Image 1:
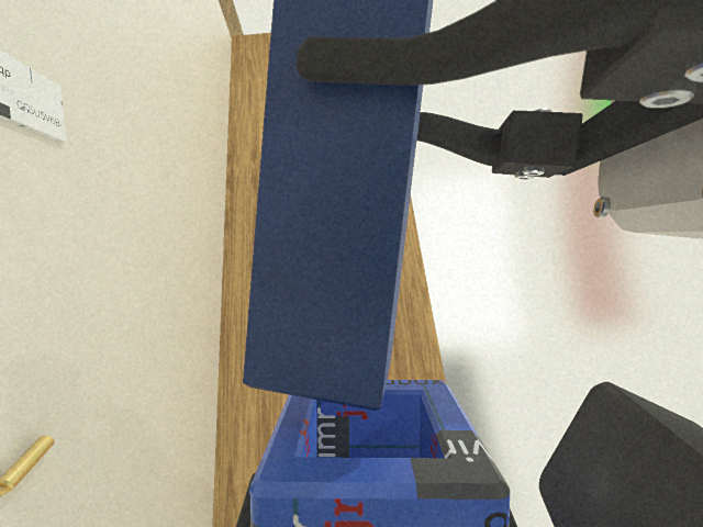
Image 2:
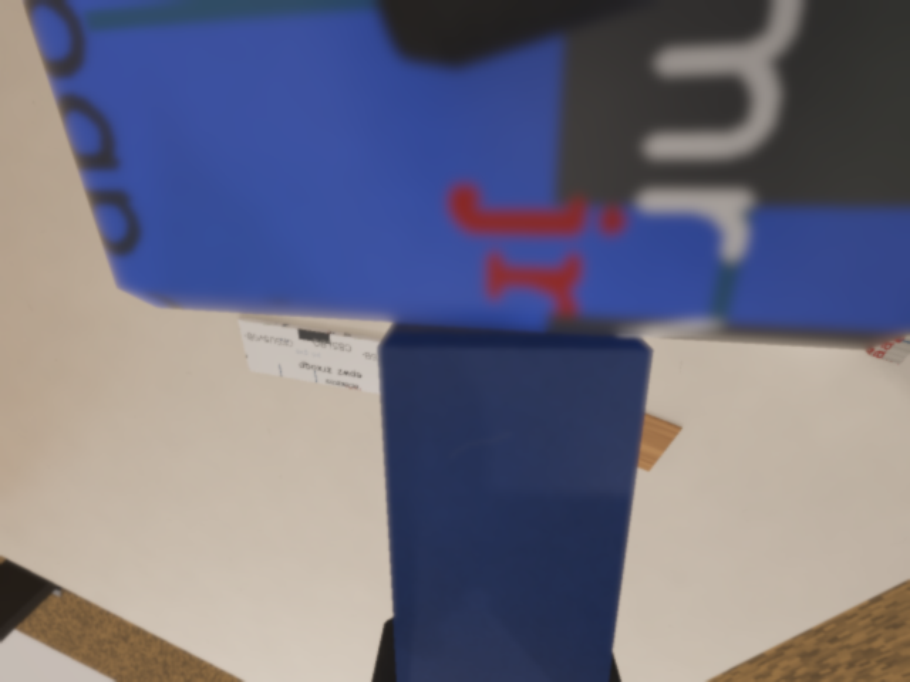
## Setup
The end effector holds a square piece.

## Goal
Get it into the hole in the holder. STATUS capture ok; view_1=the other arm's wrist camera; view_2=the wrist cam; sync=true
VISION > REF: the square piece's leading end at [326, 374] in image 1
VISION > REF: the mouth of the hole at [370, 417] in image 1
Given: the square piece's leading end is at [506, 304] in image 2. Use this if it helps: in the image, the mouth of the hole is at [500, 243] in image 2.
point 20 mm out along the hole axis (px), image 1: [370, 332]
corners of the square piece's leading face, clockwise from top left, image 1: [250, 387], [292, 349], [385, 364], [374, 410]
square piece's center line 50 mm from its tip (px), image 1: [349, 152]
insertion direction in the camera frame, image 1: [0.00, 1.00, 0.08]
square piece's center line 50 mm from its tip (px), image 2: [496, 608]
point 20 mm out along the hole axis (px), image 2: [497, 414]
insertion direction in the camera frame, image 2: [-0.02, -0.91, -0.41]
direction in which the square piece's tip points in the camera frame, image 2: [0.00, -0.95, -0.31]
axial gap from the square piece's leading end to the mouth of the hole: 10 mm
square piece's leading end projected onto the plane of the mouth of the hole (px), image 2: [508, 225]
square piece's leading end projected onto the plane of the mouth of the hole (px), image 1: [326, 416]
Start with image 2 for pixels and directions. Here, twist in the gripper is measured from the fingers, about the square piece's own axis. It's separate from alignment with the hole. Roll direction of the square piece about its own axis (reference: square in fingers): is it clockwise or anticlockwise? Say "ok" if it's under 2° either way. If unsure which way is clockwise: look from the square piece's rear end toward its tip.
ok
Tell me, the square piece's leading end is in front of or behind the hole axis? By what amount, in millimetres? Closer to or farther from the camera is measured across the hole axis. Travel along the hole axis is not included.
behind, 10 mm
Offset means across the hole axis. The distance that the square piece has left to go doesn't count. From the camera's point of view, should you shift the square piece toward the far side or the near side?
The near side
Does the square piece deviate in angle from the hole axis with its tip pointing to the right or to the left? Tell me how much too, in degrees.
0°
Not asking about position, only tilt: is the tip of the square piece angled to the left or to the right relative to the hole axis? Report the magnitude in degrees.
0°
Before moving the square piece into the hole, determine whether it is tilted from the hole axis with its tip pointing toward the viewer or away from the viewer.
away
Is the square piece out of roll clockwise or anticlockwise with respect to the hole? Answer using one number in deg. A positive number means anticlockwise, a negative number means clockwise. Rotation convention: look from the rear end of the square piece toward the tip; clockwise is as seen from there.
-9
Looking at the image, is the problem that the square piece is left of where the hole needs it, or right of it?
It's right of it.
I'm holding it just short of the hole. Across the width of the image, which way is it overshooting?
To the right.
